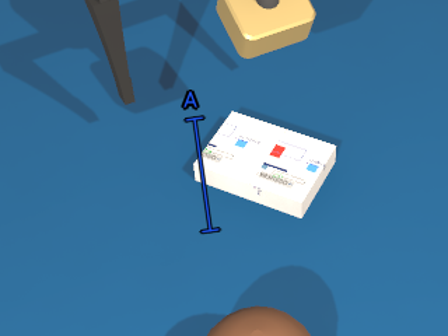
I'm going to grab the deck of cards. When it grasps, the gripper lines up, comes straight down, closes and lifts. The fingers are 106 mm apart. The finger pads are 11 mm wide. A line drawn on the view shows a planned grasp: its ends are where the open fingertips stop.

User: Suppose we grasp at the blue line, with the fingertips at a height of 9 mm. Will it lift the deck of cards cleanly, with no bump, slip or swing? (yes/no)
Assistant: no
